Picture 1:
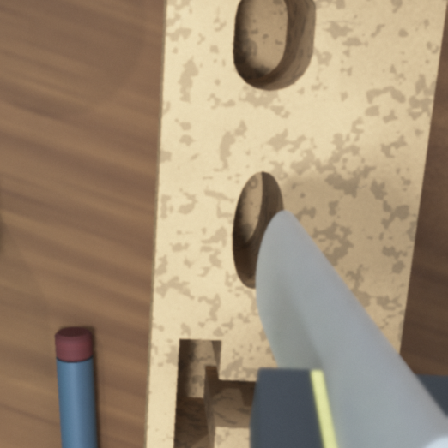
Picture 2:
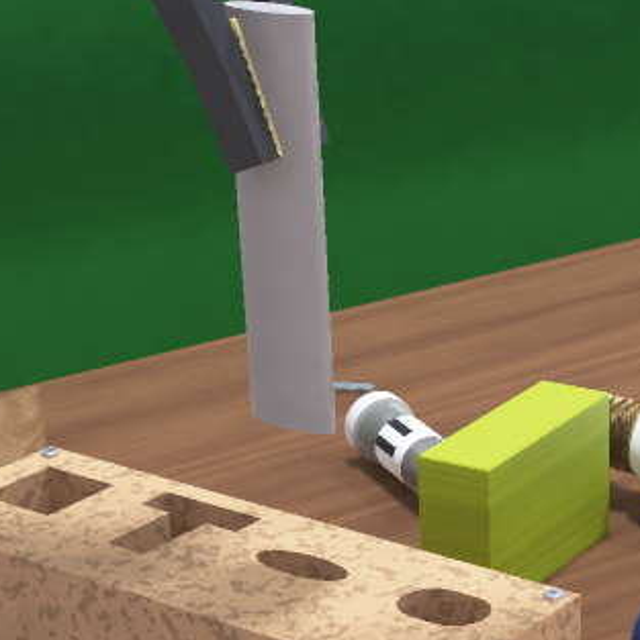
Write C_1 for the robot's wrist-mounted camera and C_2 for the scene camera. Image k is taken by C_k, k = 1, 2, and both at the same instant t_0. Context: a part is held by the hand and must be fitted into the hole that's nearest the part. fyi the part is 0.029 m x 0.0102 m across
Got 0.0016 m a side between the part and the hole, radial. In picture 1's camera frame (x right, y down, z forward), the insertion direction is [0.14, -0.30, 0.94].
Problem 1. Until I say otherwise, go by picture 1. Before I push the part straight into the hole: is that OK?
Yes. It's lined up and straight, so slide it straight in.
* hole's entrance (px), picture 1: (258, 231)
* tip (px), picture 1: (279, 274)
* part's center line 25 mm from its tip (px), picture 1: (297, 307)
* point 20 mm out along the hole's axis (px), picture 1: (267, 249)
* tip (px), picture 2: (293, 422)
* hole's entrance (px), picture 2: (301, 565)
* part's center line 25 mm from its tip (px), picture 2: (288, 337)
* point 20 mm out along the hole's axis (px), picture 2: (297, 500)
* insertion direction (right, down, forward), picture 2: [0.01, 0.91, 0.41]
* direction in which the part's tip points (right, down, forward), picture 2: [0.01, 0.91, 0.41]
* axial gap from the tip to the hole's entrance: 43.4 mm
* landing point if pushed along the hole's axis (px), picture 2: (302, 564)
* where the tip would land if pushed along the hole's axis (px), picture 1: (257, 231)
